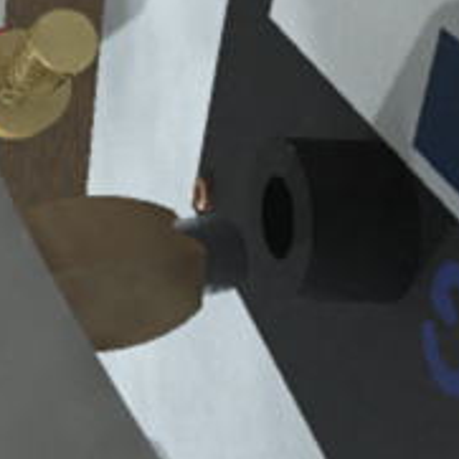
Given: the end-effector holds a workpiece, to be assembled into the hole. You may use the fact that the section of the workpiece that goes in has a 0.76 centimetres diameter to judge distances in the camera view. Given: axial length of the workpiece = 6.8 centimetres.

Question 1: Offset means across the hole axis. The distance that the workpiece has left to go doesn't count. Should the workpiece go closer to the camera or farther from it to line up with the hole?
Closer

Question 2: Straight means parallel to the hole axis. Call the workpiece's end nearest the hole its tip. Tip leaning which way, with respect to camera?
Away from the camera.

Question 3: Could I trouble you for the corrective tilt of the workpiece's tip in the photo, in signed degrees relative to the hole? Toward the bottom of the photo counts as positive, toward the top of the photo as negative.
+9°

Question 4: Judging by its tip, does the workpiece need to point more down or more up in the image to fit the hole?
down

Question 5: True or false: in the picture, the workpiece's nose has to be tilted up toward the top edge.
False

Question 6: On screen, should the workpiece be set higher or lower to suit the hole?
higher

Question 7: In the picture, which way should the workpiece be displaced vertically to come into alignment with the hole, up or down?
Up
